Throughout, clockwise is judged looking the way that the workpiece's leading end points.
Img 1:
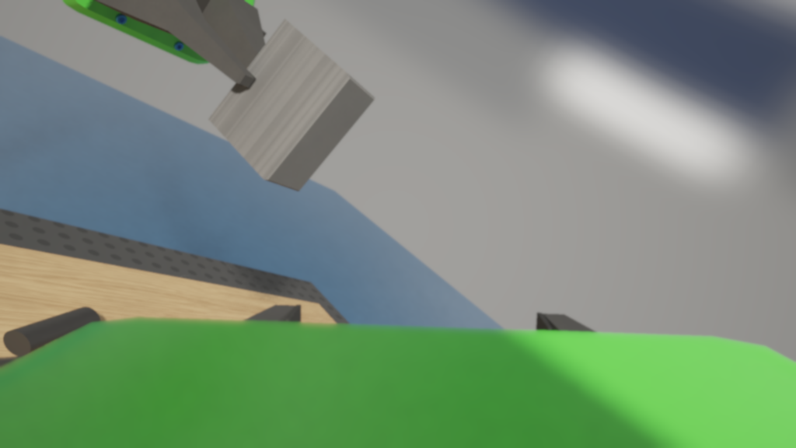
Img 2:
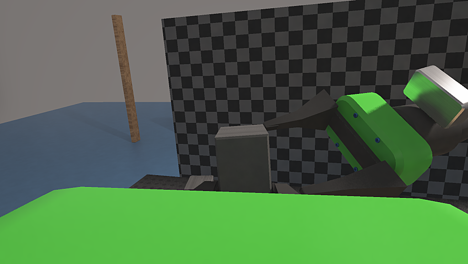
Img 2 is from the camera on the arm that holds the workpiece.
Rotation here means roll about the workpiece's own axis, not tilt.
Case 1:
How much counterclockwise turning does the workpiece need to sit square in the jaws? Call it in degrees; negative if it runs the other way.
-5
